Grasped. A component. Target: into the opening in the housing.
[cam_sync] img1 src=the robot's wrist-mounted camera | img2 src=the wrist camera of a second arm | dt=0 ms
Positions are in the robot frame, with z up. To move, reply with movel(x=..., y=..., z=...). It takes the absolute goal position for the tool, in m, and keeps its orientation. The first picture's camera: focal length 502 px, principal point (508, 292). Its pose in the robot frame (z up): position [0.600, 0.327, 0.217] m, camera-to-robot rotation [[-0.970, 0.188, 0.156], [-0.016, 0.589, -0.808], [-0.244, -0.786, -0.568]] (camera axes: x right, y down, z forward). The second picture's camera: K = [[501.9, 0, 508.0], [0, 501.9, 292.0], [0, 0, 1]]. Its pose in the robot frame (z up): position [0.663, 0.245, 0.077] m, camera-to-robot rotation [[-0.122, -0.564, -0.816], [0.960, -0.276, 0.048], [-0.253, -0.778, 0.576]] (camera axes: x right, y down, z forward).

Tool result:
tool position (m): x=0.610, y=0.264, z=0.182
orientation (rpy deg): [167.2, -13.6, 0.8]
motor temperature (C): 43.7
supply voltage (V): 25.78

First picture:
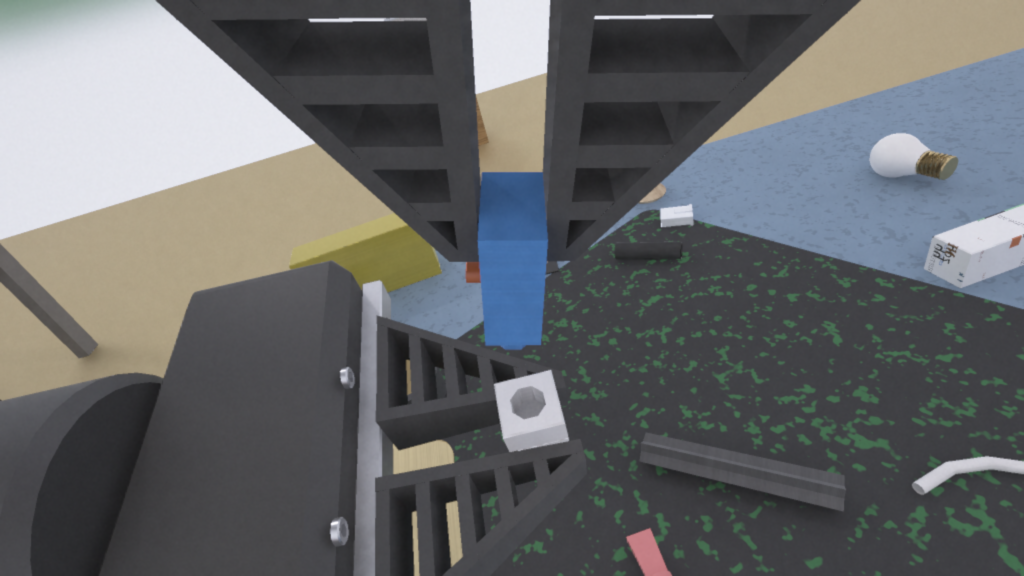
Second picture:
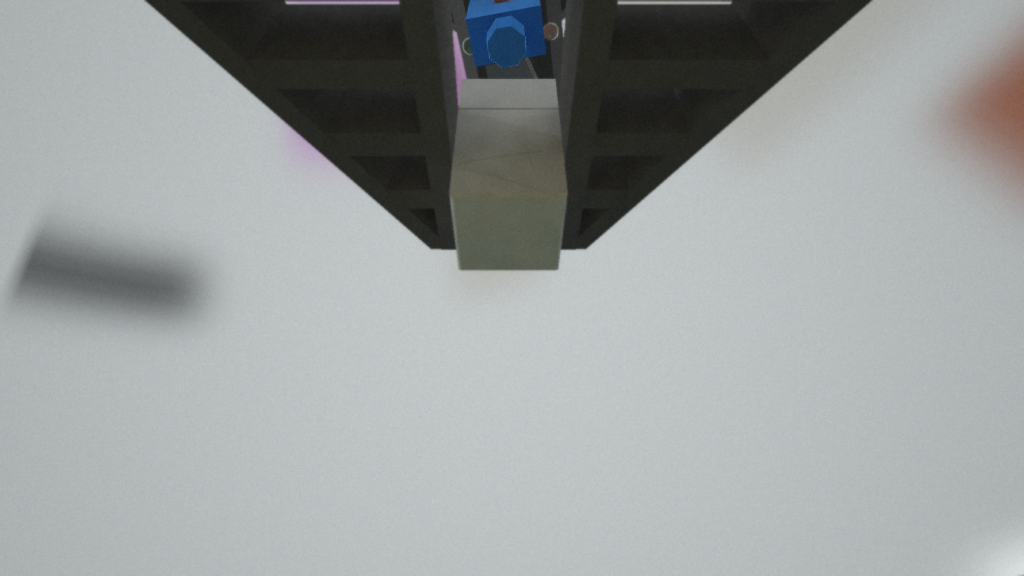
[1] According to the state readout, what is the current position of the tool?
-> x=0.610, y=0.264, z=0.182
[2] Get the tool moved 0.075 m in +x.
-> movel(x=0.685, y=0.264, z=0.182)
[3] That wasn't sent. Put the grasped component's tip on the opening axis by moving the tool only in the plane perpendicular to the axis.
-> movel(x=0.611, y=0.264, z=0.182)
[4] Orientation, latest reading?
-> [167.2, -13.6, 0.8]
